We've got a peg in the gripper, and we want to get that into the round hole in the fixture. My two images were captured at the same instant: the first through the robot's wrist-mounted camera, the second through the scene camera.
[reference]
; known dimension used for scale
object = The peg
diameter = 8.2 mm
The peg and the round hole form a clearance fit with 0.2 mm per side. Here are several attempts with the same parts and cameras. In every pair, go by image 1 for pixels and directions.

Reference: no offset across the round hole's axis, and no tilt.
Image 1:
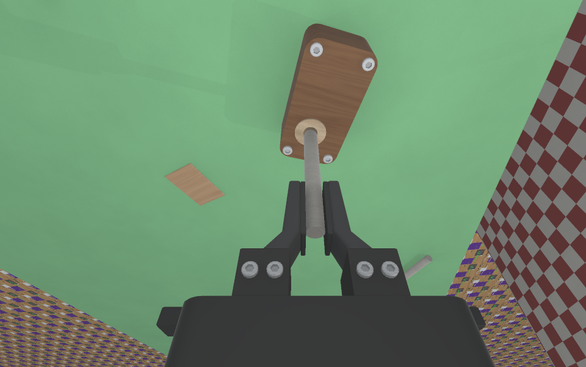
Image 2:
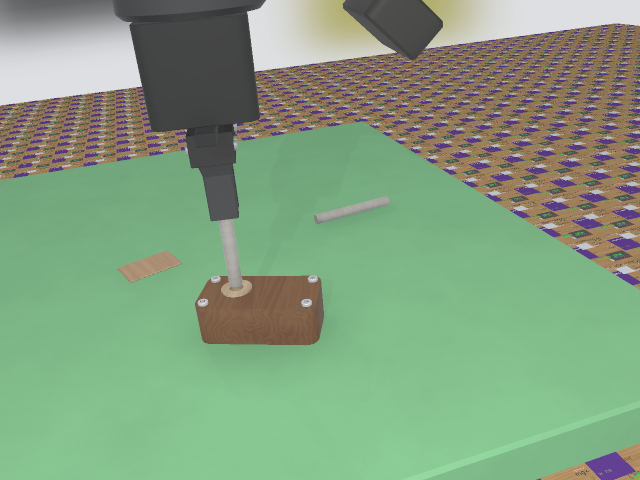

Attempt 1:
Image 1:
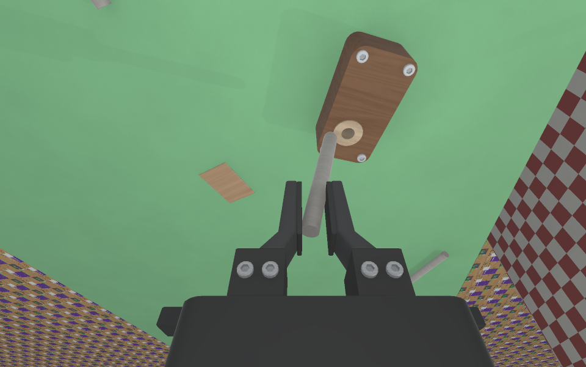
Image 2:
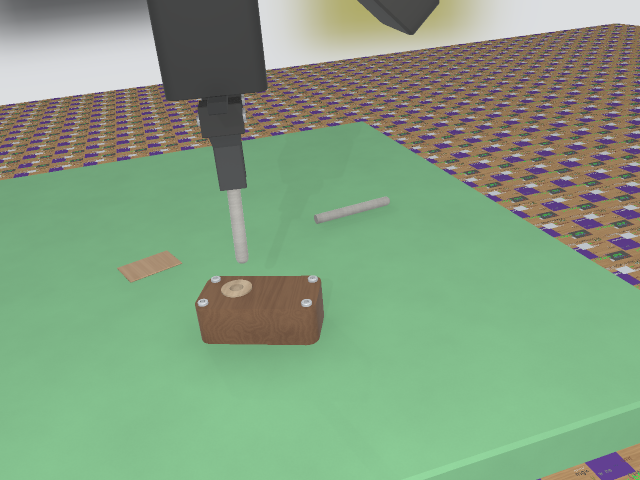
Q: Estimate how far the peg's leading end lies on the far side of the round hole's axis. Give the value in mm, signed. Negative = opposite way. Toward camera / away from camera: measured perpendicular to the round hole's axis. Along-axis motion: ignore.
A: -8.4
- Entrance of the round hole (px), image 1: (347, 133)
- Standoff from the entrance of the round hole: 9.9 mm

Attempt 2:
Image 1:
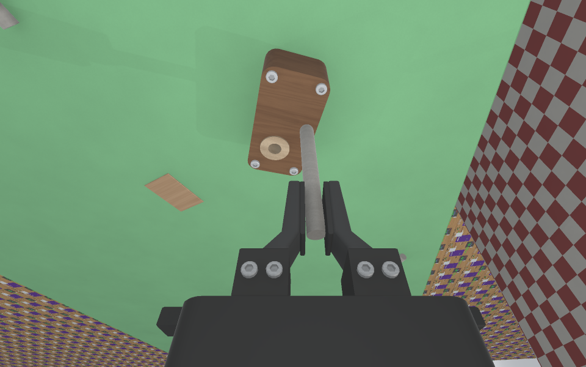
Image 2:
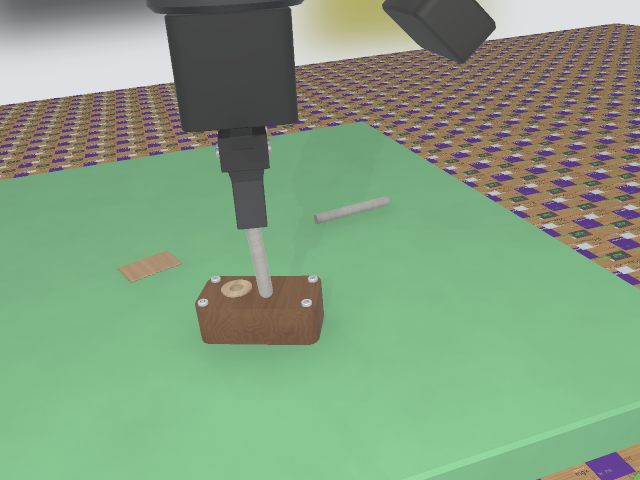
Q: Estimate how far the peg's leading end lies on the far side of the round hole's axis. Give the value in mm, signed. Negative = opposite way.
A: -19.3
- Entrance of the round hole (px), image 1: (274, 148)
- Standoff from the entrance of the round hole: 2.8 mm

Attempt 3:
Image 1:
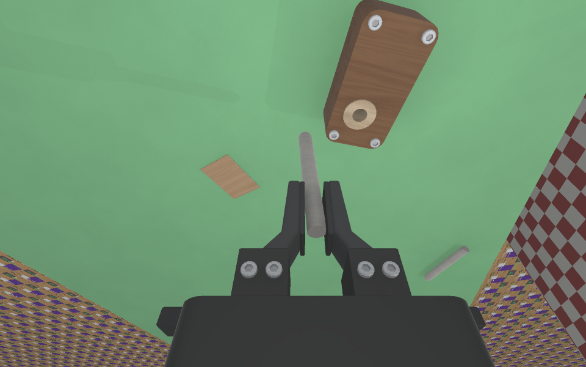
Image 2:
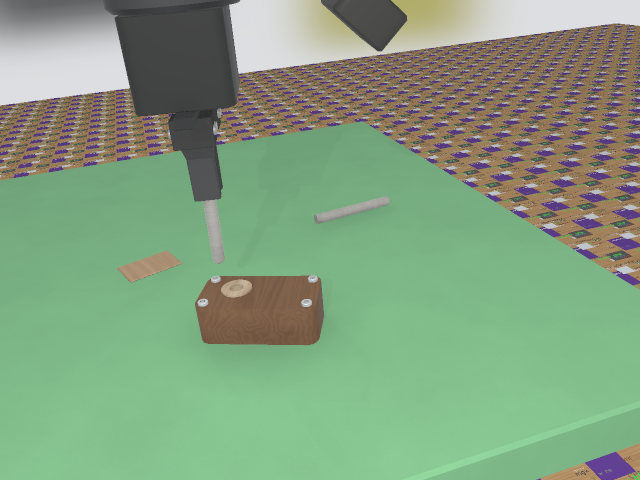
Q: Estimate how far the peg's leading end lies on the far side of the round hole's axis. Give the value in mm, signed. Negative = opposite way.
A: 5.1
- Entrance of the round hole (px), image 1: (359, 115)
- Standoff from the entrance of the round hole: 1.9 mm

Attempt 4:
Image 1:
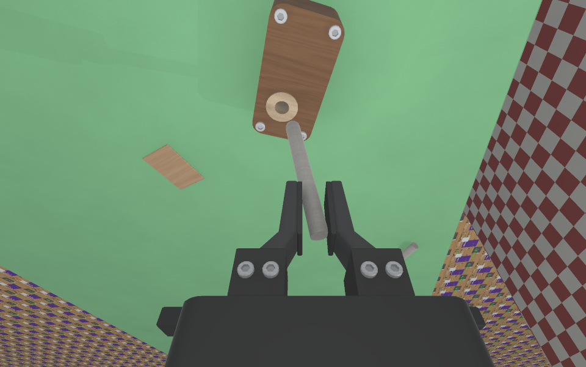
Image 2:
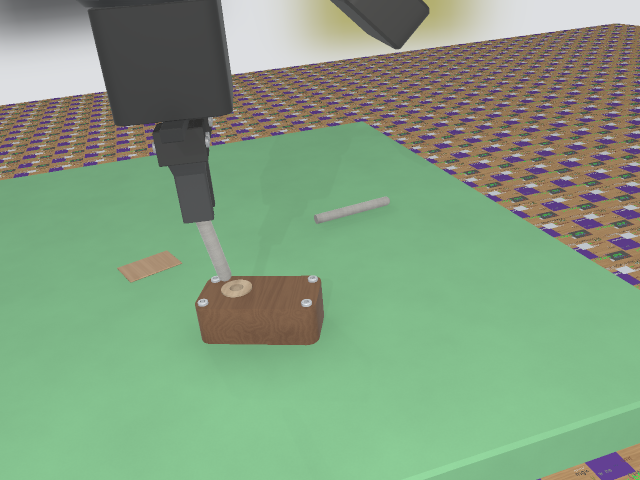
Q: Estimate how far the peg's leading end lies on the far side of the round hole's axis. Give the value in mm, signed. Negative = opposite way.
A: 4.1
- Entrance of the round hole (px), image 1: (281, 107)
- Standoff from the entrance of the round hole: 10.1 mm

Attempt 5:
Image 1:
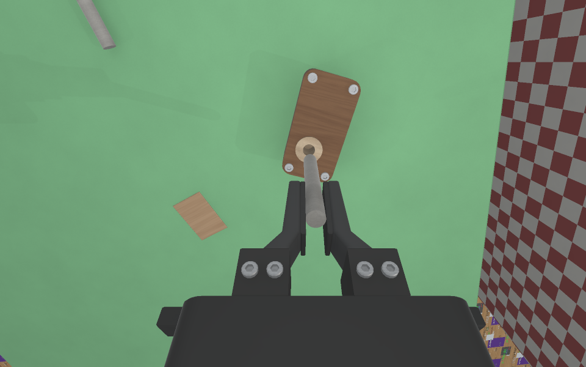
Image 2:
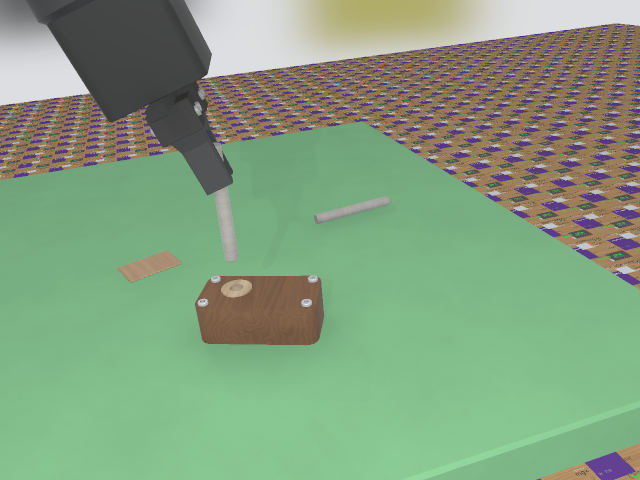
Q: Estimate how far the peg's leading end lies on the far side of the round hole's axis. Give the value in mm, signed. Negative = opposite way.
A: -0.1
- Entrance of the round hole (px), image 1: (308, 150)
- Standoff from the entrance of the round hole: 18.5 mm
